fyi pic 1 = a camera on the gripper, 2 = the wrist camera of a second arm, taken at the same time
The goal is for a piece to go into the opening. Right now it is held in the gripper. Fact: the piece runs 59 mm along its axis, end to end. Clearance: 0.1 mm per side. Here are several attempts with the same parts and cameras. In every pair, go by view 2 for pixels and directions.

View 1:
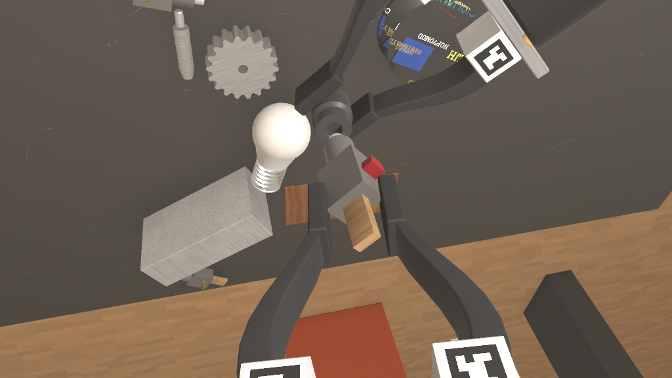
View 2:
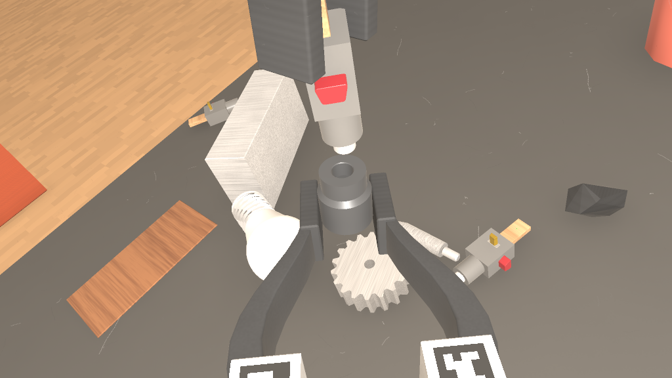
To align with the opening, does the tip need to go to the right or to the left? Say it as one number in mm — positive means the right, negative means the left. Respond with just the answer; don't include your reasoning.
-1.5
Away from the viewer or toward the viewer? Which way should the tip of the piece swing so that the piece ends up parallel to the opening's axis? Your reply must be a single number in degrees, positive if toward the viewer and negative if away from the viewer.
2
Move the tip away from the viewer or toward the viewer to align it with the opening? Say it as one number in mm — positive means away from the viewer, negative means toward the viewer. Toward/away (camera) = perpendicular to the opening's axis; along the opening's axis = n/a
1.2
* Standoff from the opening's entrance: 10.7 mm

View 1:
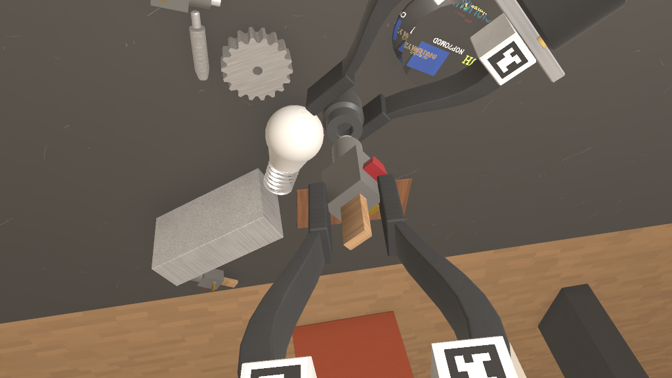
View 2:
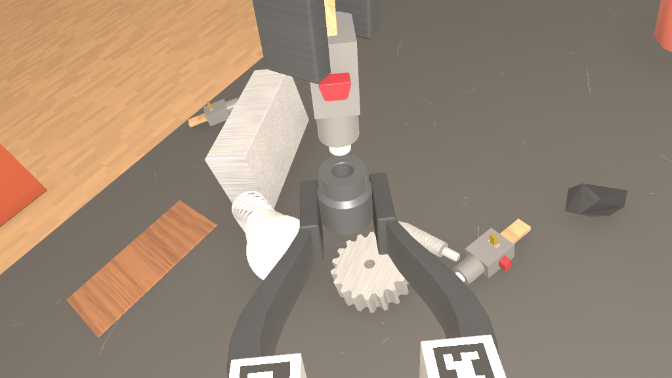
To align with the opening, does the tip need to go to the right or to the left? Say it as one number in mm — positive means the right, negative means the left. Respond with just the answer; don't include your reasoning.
0.0
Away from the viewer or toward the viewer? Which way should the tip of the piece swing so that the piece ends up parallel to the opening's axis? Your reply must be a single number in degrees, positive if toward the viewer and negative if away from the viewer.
0
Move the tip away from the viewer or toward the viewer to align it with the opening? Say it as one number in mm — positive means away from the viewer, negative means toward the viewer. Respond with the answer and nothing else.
0.0
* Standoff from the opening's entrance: 9.1 mm

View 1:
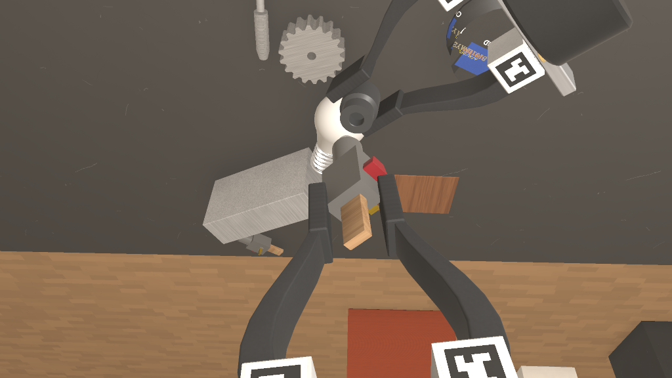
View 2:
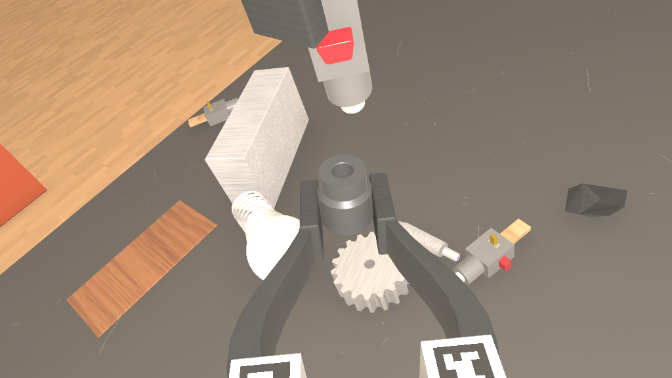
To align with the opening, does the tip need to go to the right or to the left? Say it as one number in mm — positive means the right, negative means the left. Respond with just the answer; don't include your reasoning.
-4.9
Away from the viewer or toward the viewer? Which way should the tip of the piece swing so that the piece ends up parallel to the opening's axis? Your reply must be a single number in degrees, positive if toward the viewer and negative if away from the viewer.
10
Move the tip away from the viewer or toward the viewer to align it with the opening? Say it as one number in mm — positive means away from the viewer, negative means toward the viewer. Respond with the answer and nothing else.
3.5
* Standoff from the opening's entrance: 27.7 mm

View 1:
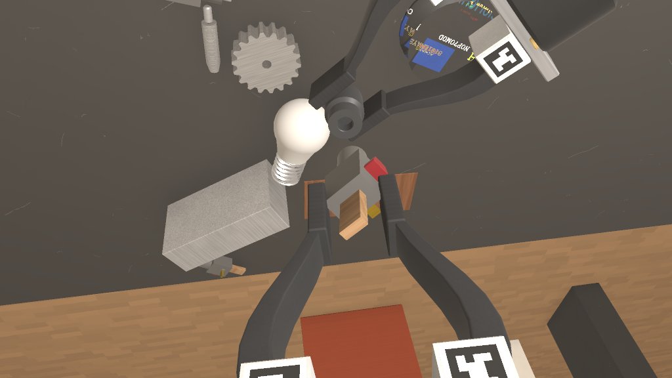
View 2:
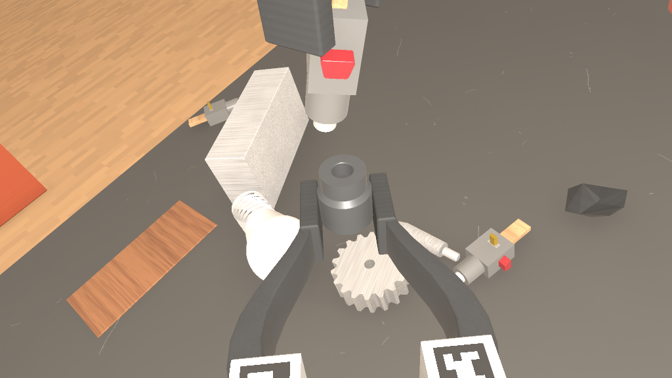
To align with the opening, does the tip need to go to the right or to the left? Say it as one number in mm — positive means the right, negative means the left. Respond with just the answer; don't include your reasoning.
3.9
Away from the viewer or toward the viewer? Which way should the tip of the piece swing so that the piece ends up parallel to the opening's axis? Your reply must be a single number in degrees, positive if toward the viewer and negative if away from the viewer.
6
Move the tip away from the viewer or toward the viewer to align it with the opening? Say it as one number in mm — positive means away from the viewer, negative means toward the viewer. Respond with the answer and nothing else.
-0.5
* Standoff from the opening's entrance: 18.9 mm

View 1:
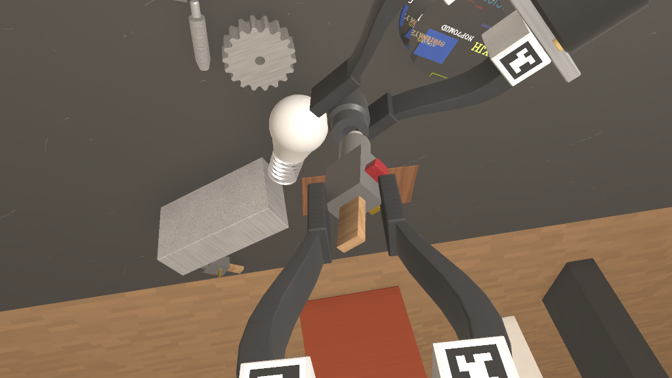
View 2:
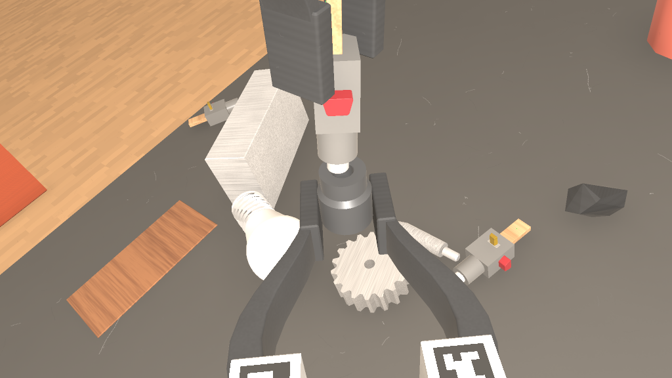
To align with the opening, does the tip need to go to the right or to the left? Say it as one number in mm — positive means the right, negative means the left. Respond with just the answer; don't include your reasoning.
1.3
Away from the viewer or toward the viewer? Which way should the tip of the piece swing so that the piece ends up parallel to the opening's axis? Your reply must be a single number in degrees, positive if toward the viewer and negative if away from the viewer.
-5
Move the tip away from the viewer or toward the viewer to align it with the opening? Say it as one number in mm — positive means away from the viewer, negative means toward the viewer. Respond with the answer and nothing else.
1.5
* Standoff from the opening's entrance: 2.7 mm
